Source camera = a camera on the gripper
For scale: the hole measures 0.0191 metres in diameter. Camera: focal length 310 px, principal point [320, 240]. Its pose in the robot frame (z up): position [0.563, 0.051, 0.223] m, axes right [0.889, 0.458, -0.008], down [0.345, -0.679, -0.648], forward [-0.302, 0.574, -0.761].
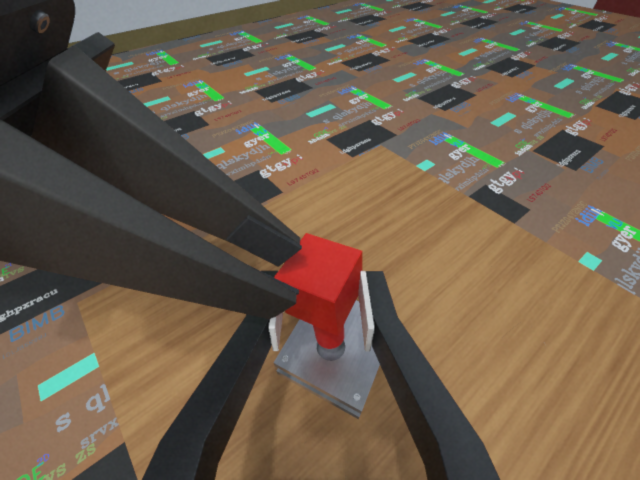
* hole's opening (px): [330, 346]
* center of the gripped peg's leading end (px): [330, 334]
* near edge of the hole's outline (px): [330, 360]
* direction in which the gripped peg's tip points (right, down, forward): [0.10, 0.67, 0.74]
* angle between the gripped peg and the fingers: 80.1 degrees
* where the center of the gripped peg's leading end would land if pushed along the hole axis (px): [329, 343]
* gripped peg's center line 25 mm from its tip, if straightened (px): [330, 316]
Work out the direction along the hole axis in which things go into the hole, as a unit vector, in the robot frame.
[0.00, 0.00, -1.00]
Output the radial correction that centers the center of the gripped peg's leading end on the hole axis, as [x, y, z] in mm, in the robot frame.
[1.4, -1.1, 0.0]
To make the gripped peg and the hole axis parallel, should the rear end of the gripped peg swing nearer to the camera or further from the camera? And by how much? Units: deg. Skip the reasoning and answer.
1.4 degrees nearer
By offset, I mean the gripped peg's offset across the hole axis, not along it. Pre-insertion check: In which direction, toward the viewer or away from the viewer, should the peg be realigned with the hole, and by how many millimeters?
Toward the viewer, 1.6 mm
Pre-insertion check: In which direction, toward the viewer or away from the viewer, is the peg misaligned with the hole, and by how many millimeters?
Away from the viewer, 1.6 mm
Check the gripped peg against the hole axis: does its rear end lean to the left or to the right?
left
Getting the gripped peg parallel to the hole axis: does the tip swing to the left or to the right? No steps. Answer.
left
